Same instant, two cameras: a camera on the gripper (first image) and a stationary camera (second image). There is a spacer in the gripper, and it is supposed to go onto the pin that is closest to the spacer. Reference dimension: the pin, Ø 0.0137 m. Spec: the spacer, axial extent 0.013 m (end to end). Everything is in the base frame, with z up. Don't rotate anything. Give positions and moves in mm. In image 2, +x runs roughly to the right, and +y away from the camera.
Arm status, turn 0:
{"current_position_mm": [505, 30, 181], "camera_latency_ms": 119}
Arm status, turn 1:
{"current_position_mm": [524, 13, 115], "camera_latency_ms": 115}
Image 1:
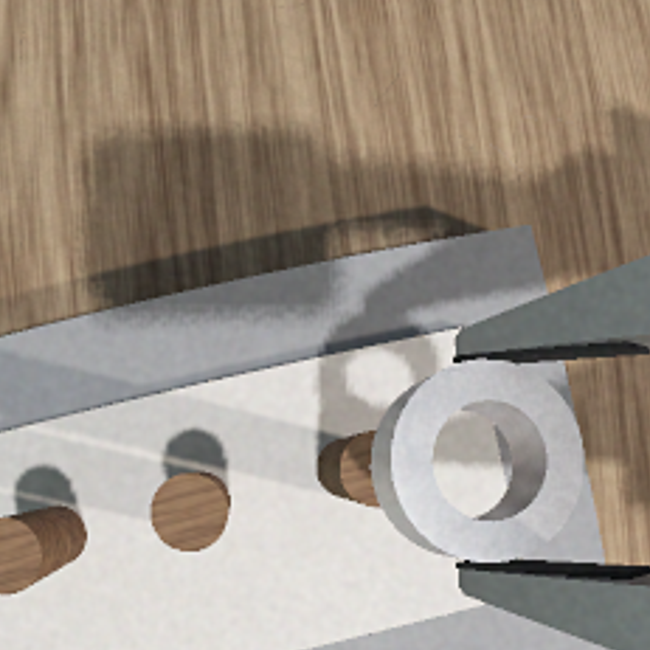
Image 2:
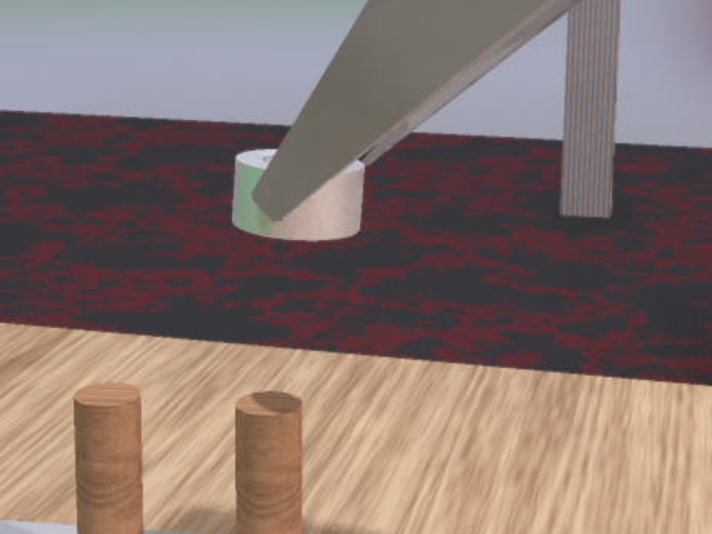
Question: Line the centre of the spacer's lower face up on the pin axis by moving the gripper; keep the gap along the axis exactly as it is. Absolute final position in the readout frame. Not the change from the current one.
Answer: [518, 14, 115]
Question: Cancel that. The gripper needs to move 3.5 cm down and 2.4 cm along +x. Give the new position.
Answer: [548, 13, 80]
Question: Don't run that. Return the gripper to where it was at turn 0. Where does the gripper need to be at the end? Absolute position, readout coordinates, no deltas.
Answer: [505, 30, 181]
